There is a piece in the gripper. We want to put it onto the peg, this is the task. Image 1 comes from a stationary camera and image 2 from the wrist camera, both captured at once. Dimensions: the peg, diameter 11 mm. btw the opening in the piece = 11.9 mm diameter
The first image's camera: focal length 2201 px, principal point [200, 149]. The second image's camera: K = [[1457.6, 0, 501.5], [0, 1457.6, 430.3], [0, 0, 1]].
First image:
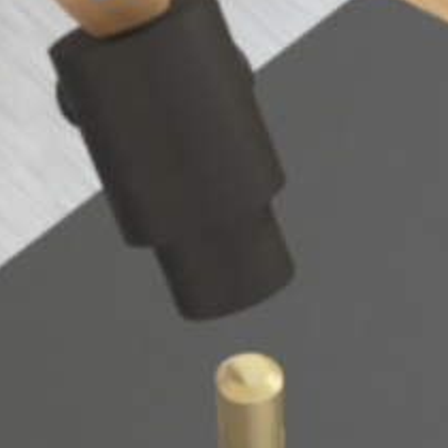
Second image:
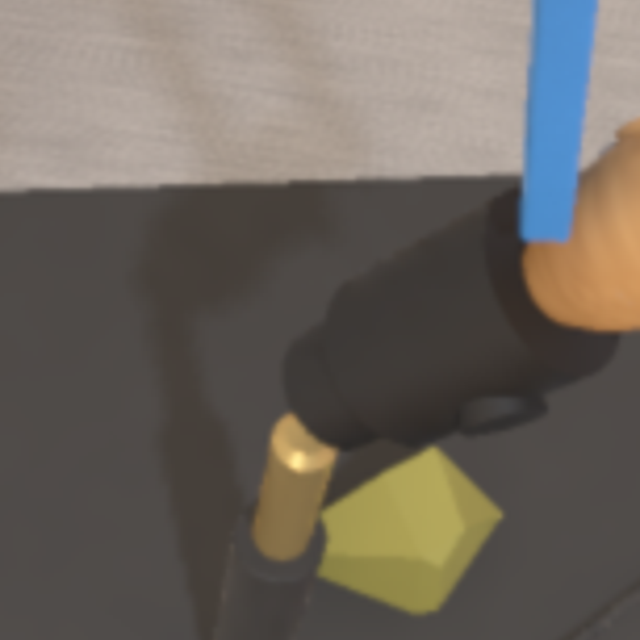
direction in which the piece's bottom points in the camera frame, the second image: [-0.71, 0.30, 0.63]
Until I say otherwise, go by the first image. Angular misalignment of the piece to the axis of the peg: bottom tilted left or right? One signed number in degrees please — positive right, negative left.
18
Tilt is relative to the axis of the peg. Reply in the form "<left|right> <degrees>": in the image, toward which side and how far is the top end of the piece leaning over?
left 18
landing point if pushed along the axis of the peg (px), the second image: [319, 435]
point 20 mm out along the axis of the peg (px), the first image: [245, 286]
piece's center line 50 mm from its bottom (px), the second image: [568, 274]
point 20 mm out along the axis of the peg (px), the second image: [320, 382]
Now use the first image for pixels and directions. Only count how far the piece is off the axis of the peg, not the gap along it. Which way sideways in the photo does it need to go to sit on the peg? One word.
right
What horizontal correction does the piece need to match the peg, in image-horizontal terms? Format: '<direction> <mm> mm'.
right 1.4 mm
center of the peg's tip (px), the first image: [248, 370]
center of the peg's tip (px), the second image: [306, 435]
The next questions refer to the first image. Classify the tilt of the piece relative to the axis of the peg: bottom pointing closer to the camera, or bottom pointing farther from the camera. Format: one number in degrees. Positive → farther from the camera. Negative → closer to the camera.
-27
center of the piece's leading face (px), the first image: [237, 291]
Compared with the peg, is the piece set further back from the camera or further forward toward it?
Further back
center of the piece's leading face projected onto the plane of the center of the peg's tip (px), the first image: [240, 363]
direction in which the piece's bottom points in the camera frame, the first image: [0.35, 0.90, 0.24]
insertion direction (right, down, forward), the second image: [-0.22, 0.42, 0.88]
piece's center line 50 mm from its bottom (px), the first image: [124, 6]
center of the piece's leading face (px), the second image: [331, 390]
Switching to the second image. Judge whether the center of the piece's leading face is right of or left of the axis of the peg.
right
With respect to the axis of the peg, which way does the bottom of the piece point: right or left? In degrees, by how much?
left, 32°
